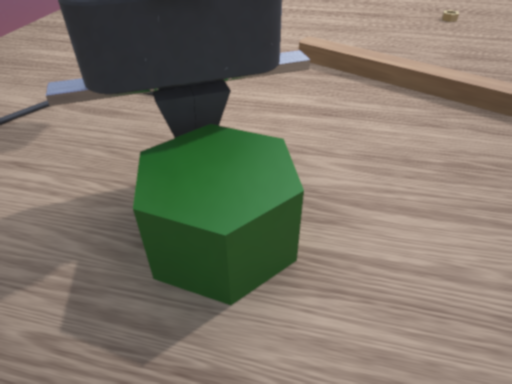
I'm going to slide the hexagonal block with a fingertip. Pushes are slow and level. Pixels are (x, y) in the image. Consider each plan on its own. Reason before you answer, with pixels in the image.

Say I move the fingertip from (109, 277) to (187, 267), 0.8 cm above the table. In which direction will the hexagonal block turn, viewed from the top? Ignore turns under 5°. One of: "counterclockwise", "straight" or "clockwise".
Center of mass: (220, 207)
Looking along the push, its line passes 2.1 cm right of the center of mass.
Pushing on the right turns it counterclockwise.
Answer: counterclockwise

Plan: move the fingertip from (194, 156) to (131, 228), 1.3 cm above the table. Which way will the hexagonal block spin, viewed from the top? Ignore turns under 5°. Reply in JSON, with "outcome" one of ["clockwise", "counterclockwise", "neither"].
Center of mass: (220, 207)
Looking along the push, its line passes 3.6 cm right of the center of mass.
Pushing on the right turns it counterclockwise.
Answer: {"outcome": "counterclockwise"}
